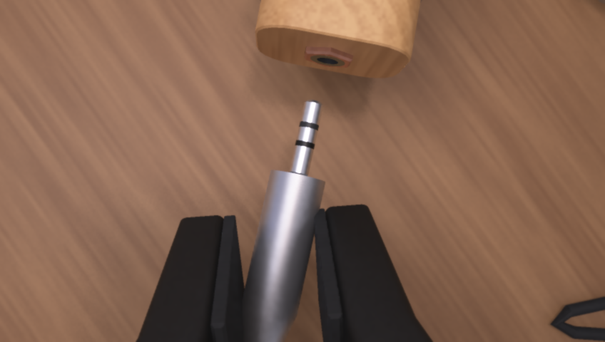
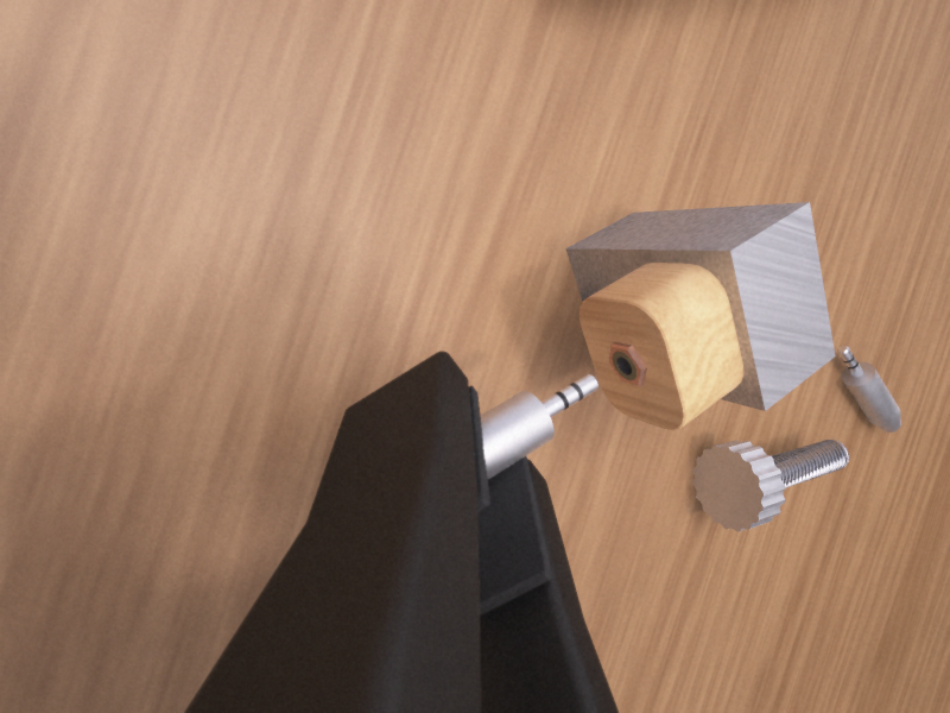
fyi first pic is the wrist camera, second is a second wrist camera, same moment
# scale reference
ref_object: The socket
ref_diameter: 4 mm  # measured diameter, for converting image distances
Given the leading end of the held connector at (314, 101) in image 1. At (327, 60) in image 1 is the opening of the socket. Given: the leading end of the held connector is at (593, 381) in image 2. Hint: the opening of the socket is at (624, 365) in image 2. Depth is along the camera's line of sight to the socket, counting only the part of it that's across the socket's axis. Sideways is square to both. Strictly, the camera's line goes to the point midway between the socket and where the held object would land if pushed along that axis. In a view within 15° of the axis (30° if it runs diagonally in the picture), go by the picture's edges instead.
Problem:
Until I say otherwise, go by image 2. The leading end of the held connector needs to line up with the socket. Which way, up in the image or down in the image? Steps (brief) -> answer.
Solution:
Leading end at (593, 381), socket at (624, 365)
Gap along the axis ≈ 8.0 mm
Pushed straight in, it lands at (624, 361)
Its miss has a component of 4.0 px up in the image
Scale that way ≈ 5.22 px/mm
Offset = 4.0 / 5.22 = 0.8 mm
Answer: Down

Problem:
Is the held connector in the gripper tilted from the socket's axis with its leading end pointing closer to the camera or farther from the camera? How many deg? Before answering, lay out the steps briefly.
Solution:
If it were straight, the held connector would be seen about 60° from end-on
It's seen about 59° from end-on
Its rear end leans 60 - 59 = 1° closer to the camera, so its leading end points farther from the camera
Answer: Farther, 1°

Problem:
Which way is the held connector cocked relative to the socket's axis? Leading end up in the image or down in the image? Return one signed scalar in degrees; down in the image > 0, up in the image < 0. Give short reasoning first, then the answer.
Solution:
Leading end at (593, 381)
20 mm back along its center line: (509, 431)
If it were straight, that would be at (510, 435)
The difference has a component of 3.7 px up in the image
At about 5.71 px/mm, that's 3.7 / 5.71 = 0.6 mm
Its rear end leans asin(0.6 / 20) = 2° that way, so its leading end points down in the image
Answer: 2

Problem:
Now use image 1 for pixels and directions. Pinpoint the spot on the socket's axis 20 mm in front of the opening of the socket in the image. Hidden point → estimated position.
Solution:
(308, 167)

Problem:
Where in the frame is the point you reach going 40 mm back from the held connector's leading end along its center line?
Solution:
(267, 318)

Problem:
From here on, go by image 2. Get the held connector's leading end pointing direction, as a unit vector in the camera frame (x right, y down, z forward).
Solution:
[0.82, -0.43, 0.38]

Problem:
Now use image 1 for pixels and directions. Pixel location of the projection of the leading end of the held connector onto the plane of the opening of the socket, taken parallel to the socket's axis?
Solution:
(321, 59)

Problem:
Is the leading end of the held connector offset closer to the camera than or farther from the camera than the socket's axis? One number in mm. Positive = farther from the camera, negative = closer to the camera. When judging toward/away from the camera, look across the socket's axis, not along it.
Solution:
-0.4
